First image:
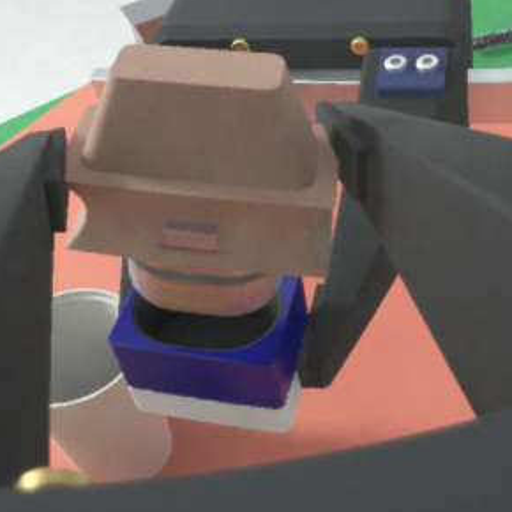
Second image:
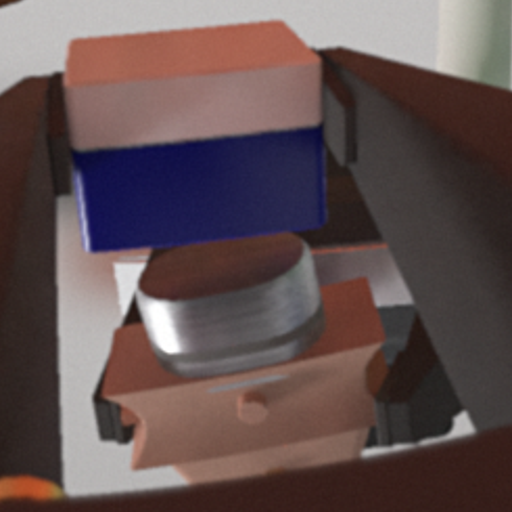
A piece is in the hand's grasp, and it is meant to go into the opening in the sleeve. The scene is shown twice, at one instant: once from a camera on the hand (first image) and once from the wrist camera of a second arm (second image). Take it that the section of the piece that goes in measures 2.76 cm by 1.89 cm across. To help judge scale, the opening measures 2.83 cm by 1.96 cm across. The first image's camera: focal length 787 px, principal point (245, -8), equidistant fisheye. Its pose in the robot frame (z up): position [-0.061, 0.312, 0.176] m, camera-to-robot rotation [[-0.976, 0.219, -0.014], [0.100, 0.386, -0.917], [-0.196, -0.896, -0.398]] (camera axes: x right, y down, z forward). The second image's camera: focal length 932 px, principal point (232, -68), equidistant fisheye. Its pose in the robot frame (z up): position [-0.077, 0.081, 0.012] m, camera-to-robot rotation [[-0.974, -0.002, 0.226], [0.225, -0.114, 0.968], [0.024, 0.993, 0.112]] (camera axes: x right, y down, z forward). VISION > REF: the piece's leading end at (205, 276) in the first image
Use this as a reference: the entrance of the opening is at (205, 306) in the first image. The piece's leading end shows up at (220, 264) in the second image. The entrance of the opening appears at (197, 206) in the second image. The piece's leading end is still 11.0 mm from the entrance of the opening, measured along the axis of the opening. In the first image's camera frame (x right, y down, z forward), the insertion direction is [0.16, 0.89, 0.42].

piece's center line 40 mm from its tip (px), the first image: (198, 98)
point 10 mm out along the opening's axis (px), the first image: (194, 271)
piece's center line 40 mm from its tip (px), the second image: (275, 456)
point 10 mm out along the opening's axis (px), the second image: (202, 266)
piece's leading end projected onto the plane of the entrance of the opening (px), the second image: (215, 199)
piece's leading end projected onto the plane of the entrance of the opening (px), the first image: (216, 314)
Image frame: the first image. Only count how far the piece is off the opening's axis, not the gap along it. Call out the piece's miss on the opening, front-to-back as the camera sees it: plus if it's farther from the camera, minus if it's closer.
-3.0 mm
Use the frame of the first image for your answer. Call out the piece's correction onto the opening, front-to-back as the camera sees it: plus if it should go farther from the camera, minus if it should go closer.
+3.0 mm
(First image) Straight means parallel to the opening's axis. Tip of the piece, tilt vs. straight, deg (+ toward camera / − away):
-4°
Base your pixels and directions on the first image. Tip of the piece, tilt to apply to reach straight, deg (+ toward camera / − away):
4°
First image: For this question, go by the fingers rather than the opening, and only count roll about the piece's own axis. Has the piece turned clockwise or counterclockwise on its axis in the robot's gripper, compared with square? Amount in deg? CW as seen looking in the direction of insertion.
clockwise, 18°
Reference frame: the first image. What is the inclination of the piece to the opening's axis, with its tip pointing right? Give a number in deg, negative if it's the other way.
-9
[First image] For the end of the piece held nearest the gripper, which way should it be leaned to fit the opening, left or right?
left
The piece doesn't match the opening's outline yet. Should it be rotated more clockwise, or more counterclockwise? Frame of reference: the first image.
It should be rotated more clockwise.
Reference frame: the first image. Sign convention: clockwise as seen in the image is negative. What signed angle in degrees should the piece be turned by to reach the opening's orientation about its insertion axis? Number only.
-8
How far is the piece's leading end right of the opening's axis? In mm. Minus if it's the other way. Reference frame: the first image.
1.7
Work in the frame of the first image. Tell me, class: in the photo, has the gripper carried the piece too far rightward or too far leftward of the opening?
It has carried it too far rightward.
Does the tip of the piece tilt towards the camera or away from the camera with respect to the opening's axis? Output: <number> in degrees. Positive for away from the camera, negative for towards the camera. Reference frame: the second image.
0
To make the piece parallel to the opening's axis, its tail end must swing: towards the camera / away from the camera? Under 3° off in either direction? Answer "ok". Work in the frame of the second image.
ok
